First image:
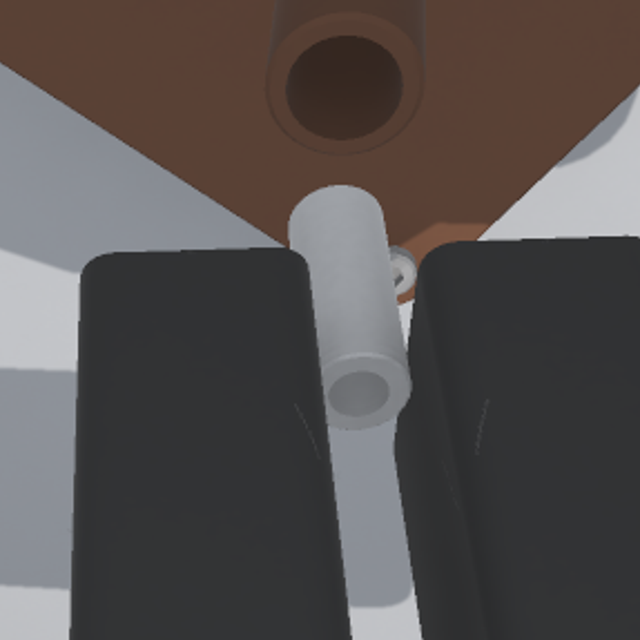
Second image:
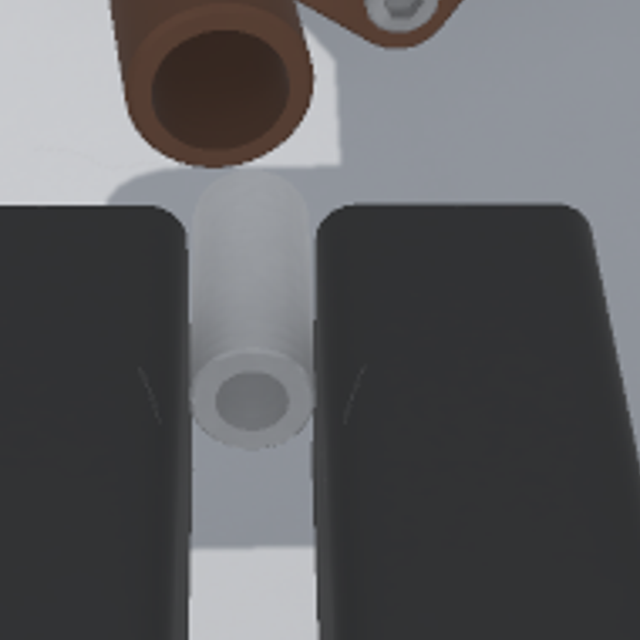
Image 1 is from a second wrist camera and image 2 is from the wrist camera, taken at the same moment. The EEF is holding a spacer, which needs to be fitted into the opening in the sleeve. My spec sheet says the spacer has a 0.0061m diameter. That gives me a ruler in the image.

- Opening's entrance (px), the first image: (343, 89)
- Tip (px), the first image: (335, 224)
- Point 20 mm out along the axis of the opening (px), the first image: (333, 254)
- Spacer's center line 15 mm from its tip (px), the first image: (356, 377)
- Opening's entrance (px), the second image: (220, 91)
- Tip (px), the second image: (251, 218)
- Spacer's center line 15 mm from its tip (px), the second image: (252, 383)
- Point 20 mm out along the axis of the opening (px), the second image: (264, 290)
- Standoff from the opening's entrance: 15.0 mm
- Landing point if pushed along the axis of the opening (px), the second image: (219, 74)
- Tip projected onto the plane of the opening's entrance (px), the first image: (343, 103)

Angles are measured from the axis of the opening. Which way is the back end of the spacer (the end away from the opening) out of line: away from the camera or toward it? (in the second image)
Toward it

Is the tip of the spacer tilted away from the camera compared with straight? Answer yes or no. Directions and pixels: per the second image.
yes

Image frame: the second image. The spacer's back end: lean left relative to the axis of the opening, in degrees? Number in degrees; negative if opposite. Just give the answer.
6

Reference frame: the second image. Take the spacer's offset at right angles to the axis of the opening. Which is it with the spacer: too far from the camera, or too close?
Too close to the camera, 1.2 mm.

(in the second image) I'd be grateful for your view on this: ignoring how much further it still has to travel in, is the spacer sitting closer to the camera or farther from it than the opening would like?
closer
